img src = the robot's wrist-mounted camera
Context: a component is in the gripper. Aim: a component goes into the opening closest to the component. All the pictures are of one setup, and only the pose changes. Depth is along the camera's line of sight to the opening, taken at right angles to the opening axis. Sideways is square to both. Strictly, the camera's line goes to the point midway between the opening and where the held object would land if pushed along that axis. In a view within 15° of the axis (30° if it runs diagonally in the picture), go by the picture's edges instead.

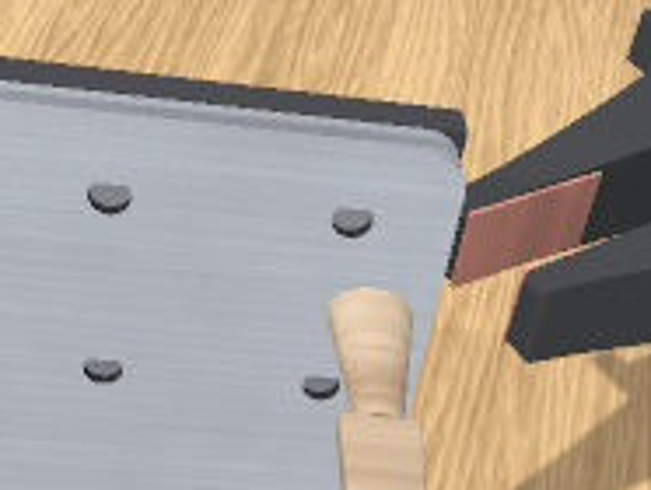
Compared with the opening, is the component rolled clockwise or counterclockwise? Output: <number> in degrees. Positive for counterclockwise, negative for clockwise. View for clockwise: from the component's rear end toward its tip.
-1
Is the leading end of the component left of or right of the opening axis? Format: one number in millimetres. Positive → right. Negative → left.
+1
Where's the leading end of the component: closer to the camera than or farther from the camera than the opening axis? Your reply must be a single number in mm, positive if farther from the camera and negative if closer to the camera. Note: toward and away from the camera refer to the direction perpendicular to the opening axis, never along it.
-3
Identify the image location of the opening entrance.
(352, 220)
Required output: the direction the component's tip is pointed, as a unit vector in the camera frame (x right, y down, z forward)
[-0.05, -0.70, 0.72]

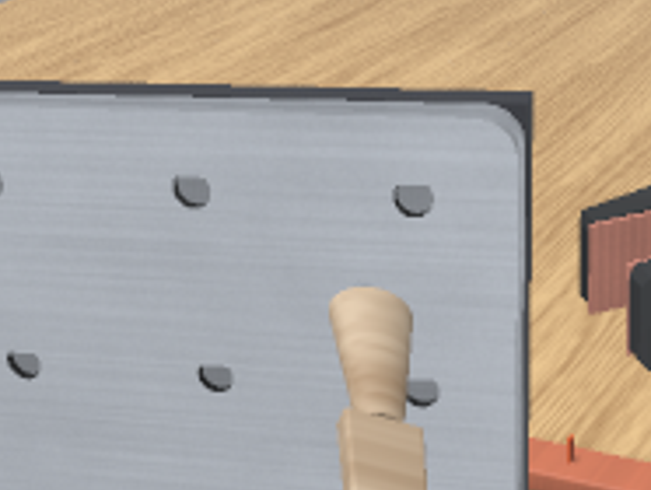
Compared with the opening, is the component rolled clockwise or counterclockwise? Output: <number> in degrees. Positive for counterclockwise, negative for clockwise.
-25
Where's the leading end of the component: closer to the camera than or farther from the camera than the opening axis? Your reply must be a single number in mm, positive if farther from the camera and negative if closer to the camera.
+3
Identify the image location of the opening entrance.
(413, 197)
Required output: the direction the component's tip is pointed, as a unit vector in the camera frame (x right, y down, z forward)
[-0.05, -0.70, 0.72]

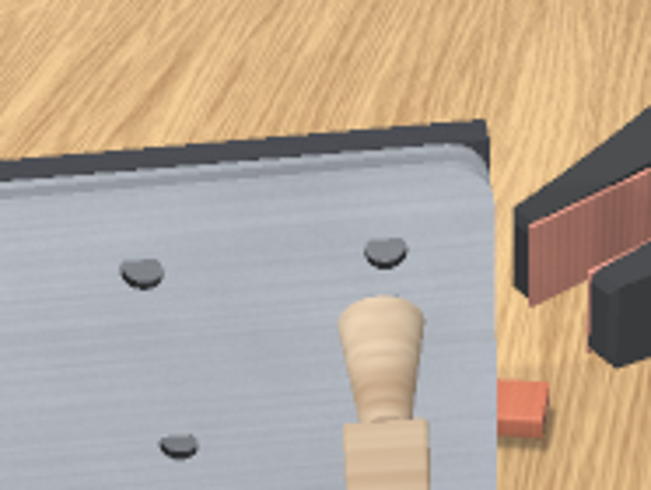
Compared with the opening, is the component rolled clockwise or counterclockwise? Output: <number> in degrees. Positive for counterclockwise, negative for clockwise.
0
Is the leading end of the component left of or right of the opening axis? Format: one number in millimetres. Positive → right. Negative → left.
-1
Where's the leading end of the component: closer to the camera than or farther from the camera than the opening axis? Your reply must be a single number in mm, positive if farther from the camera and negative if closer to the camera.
0
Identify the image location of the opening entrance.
(385, 250)
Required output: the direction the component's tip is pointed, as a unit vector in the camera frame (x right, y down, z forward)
[-0.03, -0.68, 0.74]

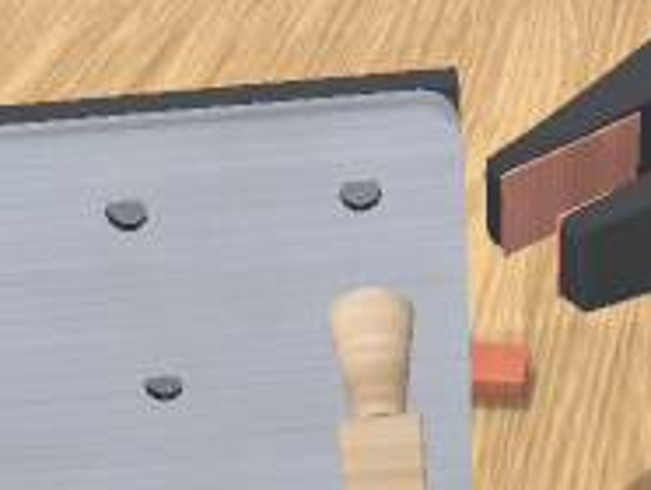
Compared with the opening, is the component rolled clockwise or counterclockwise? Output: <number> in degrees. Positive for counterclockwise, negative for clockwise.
0
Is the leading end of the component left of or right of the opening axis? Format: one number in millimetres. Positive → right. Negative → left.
0
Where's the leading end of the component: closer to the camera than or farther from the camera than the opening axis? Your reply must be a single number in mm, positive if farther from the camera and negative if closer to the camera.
0
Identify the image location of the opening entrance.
(360, 193)
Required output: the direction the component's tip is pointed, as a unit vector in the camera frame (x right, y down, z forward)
[-0.05, -0.70, 0.72]

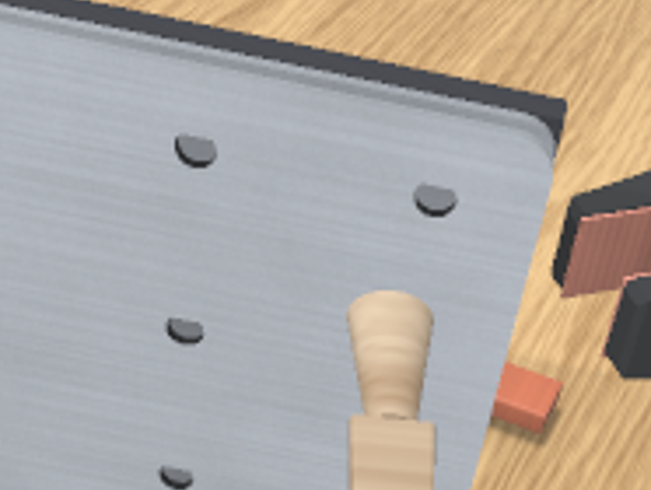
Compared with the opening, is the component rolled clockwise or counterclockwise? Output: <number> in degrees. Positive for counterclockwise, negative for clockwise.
+1
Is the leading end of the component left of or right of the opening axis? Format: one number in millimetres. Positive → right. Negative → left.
-3
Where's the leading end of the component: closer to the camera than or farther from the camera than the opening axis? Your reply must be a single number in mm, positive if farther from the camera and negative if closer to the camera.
+4
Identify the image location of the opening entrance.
(435, 198)
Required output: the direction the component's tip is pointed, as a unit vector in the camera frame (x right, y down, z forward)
[0.00, -0.69, 0.72]

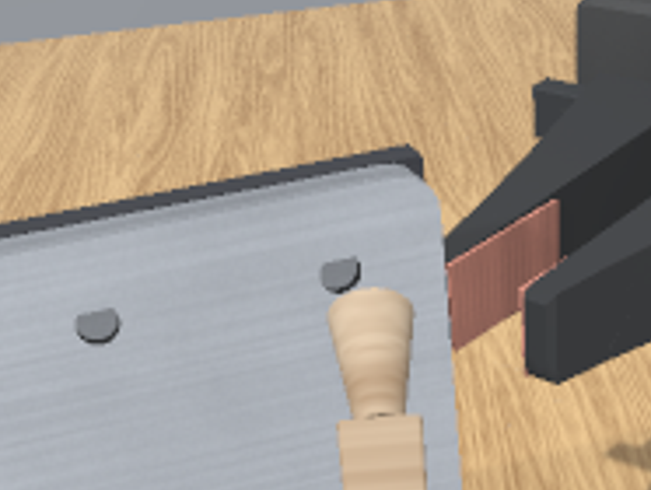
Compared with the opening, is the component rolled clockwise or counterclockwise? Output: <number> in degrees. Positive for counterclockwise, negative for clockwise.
0
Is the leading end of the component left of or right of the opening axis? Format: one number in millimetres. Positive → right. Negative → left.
0
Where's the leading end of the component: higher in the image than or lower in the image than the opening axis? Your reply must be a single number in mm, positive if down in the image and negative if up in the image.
-1
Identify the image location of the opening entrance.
(340, 273)
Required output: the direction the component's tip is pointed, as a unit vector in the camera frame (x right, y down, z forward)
[-0.05, -0.70, 0.72]

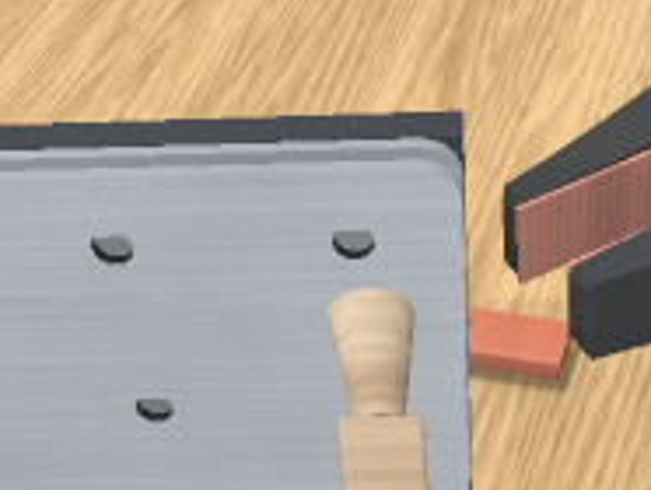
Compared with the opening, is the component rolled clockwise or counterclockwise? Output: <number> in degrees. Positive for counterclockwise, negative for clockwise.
-5
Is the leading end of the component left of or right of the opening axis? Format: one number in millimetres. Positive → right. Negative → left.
+3
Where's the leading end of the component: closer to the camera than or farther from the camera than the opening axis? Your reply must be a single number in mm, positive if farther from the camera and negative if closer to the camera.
-2
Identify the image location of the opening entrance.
(353, 242)
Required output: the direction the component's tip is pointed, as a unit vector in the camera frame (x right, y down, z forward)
[-0.05, -0.70, 0.72]

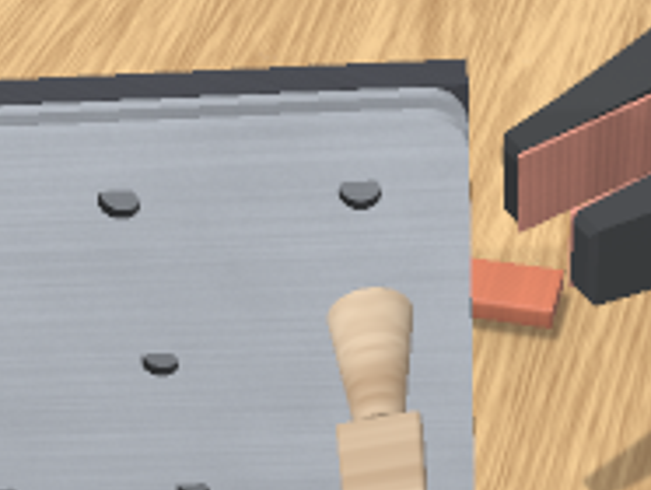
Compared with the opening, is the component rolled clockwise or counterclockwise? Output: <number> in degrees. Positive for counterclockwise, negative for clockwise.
+6
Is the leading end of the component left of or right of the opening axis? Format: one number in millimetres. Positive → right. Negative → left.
+2
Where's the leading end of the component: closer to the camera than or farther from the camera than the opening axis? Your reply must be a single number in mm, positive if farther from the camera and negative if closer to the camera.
+1
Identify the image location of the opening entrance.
(360, 192)
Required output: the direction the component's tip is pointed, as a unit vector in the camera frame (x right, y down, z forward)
[-0.05, -0.70, 0.72]
